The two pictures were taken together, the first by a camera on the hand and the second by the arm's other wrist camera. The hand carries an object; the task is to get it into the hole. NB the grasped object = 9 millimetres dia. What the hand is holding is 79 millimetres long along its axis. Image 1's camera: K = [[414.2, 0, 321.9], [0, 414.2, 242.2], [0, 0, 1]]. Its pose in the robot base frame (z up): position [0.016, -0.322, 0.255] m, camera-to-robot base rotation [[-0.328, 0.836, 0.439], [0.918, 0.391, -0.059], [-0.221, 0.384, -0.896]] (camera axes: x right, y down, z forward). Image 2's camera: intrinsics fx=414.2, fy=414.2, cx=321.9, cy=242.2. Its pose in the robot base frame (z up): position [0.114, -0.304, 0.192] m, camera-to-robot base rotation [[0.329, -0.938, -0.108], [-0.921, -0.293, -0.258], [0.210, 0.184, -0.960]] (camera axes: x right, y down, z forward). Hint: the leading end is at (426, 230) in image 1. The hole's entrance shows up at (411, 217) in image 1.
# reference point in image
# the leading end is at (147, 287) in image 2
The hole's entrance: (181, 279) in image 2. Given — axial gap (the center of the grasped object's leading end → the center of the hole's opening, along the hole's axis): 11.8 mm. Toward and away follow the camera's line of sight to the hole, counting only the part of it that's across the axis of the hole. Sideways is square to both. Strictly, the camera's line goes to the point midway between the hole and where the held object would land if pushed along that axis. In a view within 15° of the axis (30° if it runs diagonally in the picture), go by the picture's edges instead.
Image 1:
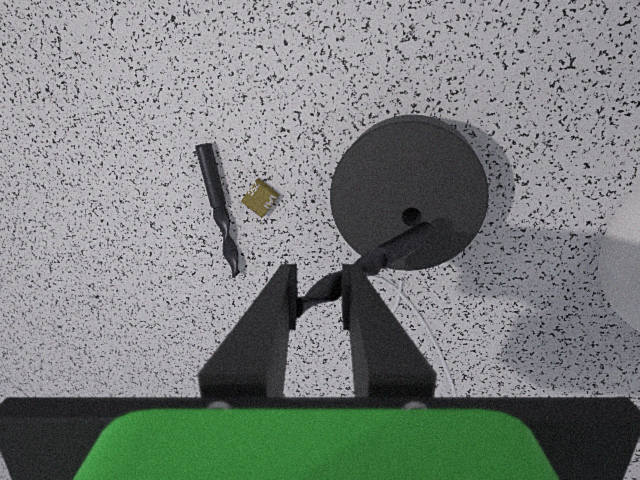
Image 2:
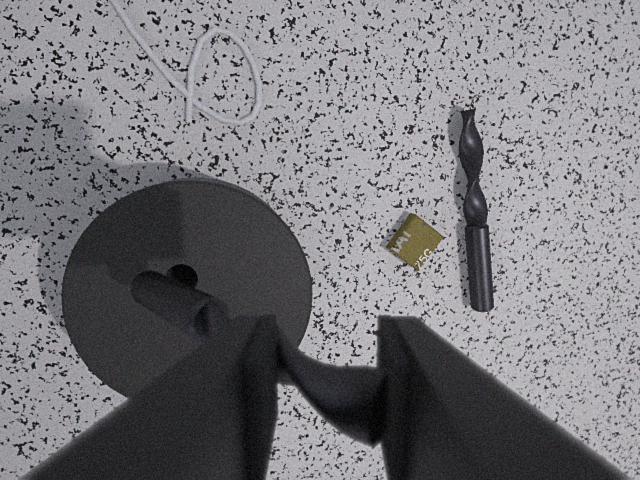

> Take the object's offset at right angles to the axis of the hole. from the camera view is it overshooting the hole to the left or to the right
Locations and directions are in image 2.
to the left
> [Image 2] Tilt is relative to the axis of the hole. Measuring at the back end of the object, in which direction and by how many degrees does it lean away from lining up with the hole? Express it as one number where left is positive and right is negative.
-24°
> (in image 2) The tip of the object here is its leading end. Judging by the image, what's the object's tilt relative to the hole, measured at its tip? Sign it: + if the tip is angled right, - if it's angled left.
-24°
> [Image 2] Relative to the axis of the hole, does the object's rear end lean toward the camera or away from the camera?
Toward
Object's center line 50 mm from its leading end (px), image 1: (356, 273)
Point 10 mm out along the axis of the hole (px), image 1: (411, 224)
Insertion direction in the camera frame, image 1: [0.22, -0.38, 0.90]
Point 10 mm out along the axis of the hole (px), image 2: (177, 289)
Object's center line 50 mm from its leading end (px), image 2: (251, 341)
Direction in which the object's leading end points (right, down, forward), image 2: [-0.67, -0.11, 0.74]
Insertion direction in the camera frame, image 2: [-0.21, -0.18, 0.96]
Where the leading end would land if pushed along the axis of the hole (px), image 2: (155, 275)
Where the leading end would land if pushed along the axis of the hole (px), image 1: (426, 221)
